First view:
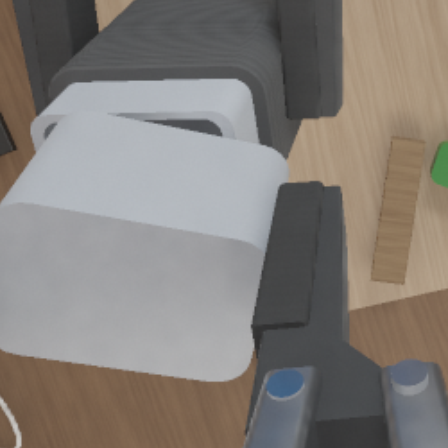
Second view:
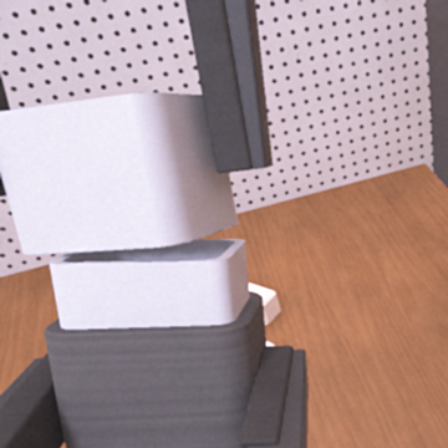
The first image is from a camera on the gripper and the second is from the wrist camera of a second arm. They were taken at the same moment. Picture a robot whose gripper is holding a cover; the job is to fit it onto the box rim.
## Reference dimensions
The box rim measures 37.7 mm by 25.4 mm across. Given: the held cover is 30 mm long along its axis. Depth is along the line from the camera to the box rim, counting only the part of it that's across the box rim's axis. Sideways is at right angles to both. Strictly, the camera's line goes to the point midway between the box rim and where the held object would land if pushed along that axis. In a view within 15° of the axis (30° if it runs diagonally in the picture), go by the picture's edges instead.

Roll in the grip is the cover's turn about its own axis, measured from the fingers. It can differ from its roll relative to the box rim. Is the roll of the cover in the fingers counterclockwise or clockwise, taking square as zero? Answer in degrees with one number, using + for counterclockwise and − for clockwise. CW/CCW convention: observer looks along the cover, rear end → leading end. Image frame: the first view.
-18
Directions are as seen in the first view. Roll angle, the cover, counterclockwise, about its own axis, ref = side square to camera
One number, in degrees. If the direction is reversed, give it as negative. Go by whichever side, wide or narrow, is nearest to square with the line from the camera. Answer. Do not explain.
10
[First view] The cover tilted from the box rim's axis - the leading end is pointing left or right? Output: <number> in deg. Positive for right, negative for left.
-5
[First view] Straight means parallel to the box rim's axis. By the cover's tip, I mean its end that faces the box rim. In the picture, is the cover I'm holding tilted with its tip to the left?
Yes
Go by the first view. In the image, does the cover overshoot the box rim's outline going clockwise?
Yes.
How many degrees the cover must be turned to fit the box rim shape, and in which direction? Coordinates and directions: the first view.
18° counterclockwise
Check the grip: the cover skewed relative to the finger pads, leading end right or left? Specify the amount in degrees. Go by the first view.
0 deg
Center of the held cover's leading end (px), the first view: (168, 195)
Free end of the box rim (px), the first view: (141, 172)
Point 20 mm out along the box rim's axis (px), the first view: (100, 234)
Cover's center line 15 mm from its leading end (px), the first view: (149, 242)
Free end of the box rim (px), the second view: (154, 250)
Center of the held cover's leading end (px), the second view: (136, 238)
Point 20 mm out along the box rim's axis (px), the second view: (143, 161)
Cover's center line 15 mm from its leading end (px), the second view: (121, 173)
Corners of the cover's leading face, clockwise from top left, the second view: (10, 256), (104, 231), (247, 221), (177, 246)
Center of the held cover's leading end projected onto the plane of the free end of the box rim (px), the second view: (137, 247)
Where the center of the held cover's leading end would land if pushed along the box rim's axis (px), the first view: (172, 188)
